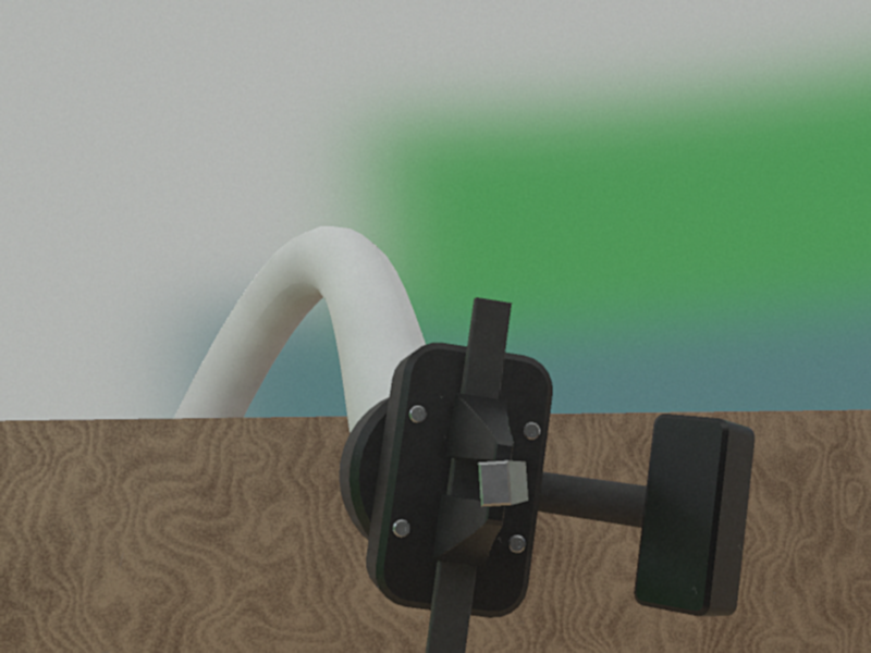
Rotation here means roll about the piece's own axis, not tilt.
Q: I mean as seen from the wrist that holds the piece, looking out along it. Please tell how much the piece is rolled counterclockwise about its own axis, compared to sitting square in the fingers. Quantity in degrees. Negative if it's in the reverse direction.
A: -11
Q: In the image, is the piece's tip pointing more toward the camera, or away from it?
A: Toward
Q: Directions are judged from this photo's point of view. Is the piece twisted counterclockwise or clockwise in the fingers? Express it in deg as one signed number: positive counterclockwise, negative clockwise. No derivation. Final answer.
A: 11
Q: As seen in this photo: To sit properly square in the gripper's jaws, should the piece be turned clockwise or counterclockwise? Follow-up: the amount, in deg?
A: Clockwise, 11°
